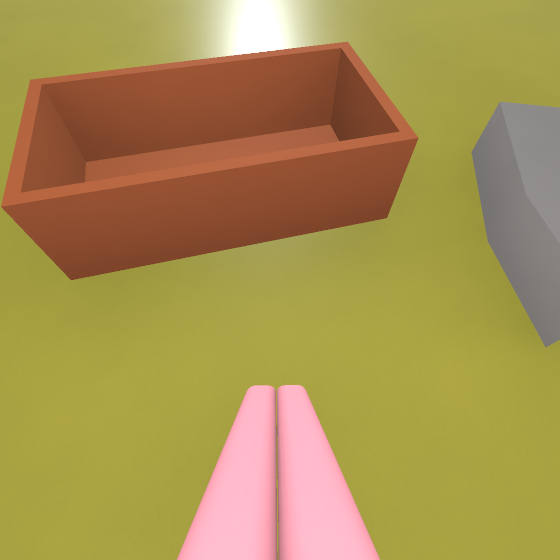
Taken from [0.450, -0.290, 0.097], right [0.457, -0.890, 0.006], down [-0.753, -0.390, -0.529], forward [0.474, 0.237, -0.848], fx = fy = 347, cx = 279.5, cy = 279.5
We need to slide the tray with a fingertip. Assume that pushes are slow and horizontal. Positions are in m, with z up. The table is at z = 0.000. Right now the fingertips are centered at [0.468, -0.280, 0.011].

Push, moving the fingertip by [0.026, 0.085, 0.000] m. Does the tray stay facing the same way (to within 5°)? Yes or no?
No

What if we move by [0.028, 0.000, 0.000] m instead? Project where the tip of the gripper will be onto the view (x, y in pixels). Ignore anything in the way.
[322, 308]

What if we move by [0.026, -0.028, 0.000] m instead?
[419, 358]
